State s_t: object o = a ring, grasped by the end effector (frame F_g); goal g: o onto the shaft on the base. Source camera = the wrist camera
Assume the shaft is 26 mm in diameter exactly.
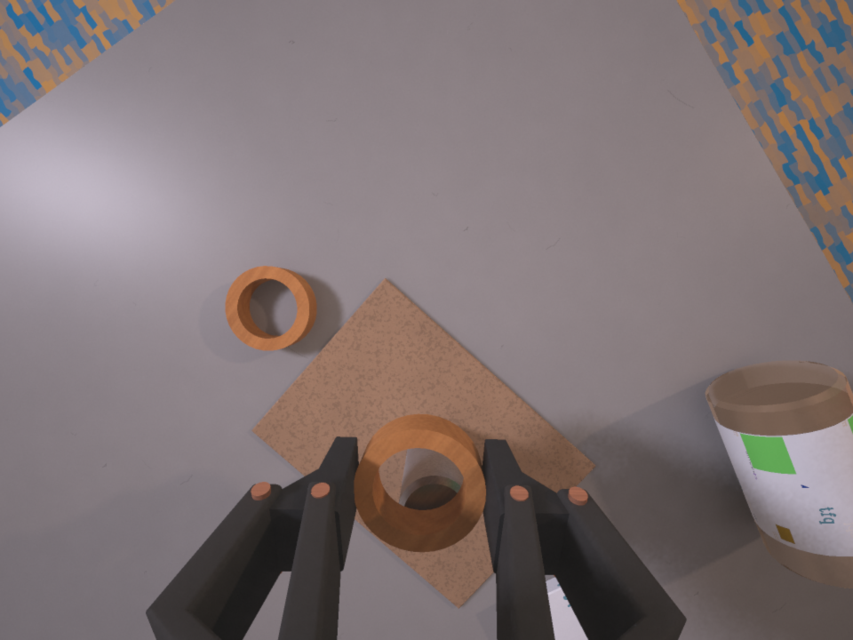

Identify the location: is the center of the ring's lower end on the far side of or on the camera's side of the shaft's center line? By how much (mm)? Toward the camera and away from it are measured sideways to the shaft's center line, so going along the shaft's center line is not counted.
Camera's side, 17 mm

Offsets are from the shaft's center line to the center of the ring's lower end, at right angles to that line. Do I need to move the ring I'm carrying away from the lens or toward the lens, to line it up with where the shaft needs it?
I need to move it away from the lens.

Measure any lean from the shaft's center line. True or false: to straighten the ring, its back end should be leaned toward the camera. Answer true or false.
true

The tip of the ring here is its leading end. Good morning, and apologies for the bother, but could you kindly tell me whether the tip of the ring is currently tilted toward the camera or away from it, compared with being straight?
Toward

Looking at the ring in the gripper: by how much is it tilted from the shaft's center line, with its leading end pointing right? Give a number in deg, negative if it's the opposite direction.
1.5

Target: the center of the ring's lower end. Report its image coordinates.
[421, 471]

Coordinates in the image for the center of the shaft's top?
[434, 514]

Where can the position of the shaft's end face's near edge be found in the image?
[435, 483]

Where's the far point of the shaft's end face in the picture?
[434, 545]

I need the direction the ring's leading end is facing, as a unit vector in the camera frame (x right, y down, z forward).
[0.04, -0.14, 0.99]

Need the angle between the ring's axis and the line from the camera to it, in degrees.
30.0°

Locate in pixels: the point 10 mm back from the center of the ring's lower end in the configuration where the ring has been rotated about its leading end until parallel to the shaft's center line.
[420, 486]

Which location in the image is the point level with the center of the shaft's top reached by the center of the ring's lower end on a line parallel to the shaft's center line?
[421, 466]
